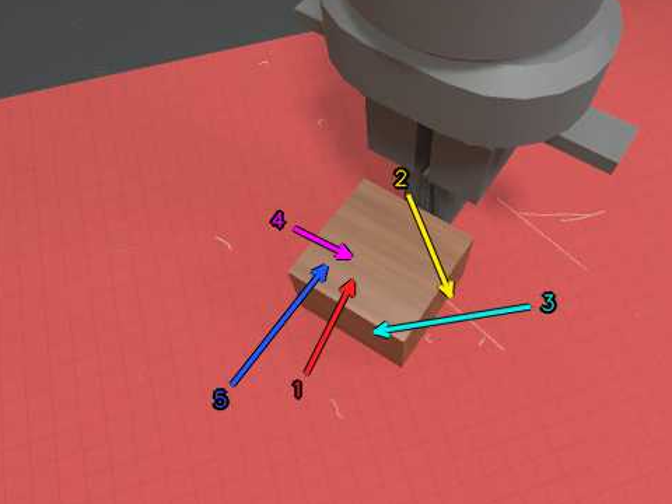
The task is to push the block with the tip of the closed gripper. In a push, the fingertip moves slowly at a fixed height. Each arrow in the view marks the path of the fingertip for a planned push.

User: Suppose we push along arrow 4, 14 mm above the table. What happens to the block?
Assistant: It slides along with almost no turn.
